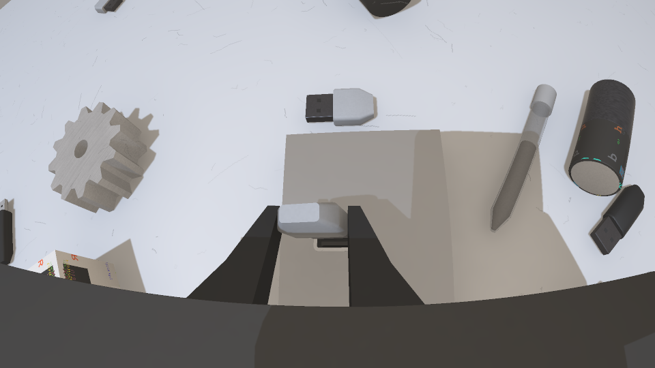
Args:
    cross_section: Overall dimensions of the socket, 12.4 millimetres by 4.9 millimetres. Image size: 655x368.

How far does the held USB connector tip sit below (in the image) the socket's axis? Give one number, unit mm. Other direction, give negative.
-1
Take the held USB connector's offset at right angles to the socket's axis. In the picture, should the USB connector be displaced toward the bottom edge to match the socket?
Yes
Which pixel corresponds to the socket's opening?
[335, 240]
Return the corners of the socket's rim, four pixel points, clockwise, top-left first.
[317, 233], [353, 233], [353, 247], [317, 247]
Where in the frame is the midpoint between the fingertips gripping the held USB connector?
[314, 217]
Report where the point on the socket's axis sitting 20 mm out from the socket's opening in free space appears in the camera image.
[328, 228]
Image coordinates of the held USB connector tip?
[331, 231]
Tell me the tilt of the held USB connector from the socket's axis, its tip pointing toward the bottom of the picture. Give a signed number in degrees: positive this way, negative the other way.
-2
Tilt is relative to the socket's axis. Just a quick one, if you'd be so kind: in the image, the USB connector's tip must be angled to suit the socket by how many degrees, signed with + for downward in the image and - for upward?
+2°
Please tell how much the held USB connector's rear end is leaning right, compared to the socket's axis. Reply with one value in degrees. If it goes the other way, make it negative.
-9
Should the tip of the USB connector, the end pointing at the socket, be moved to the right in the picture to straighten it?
No
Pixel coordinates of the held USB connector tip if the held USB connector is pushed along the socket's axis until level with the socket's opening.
[334, 237]
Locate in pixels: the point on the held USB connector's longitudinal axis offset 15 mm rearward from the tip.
[317, 223]
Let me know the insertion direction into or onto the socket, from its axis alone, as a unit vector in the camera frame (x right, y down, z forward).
[0.11, 0.33, 0.94]
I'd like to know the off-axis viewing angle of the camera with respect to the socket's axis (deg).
11
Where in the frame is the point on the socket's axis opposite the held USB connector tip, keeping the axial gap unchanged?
[332, 235]
